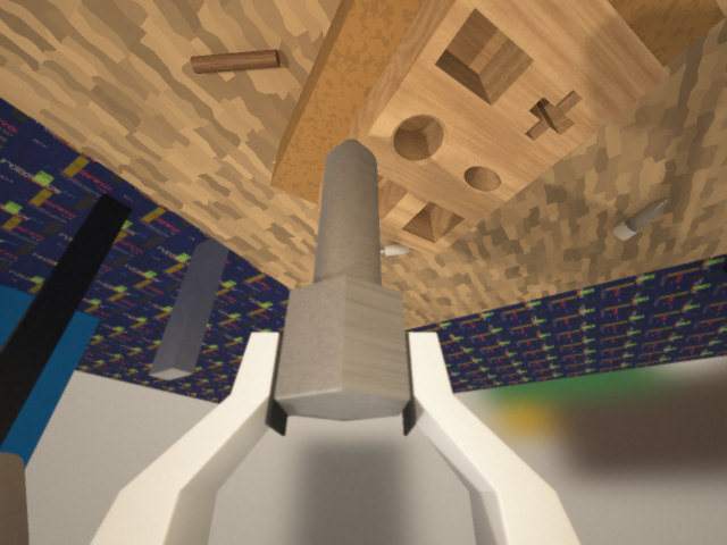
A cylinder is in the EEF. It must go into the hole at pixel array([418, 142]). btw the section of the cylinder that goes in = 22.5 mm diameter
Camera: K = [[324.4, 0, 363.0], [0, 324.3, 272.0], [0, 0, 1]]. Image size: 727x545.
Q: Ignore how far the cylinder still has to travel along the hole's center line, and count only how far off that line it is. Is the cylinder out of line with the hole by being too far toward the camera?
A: Yes

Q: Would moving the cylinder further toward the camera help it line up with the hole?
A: No

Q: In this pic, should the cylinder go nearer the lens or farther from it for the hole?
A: Farther

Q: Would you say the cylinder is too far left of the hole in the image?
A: Yes

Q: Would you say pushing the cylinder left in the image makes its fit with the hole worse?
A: Yes

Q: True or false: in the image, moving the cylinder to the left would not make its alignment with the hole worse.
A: False
